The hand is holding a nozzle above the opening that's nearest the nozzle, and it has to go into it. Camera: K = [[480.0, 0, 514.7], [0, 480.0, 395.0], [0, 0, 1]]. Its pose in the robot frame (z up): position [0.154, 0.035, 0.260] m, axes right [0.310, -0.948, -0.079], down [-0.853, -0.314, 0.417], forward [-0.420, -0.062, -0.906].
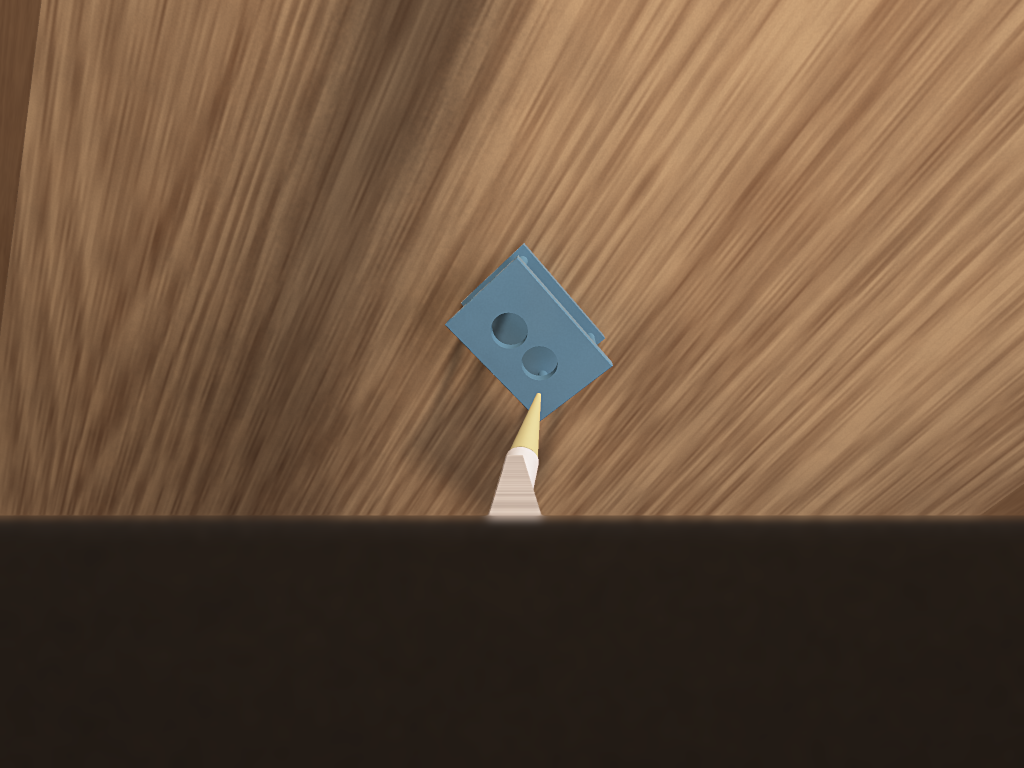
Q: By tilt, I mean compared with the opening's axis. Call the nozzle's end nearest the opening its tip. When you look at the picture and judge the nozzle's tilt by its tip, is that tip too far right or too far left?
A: The tip is too far right.

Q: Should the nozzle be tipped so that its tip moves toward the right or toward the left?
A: Its tip should move toward the left.

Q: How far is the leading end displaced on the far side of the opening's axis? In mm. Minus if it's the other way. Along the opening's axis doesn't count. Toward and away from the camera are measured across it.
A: 0.0

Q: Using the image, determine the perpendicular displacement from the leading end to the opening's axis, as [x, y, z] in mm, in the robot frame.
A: [-0.2, 0.7, 0.0]

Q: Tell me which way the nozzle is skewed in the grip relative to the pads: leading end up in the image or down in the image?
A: Up

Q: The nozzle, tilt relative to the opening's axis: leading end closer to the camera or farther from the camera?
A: Closer

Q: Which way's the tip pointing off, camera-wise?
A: Toward the camera.

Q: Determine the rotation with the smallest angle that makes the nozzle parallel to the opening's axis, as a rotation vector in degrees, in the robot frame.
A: [3, 7, 0]

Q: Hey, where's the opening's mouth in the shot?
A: [539, 363]

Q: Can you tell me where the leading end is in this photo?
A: [538, 395]

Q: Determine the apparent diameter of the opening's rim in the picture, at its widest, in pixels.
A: 36 px

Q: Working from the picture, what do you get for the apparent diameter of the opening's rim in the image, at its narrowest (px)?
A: 34 px

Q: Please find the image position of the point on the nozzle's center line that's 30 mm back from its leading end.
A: [526, 442]

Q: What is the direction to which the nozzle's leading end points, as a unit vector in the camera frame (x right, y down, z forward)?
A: [0.17, -0.50, 0.85]

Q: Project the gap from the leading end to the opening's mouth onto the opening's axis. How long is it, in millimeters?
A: 32.6 mm

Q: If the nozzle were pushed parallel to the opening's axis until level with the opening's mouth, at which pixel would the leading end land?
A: [541, 363]
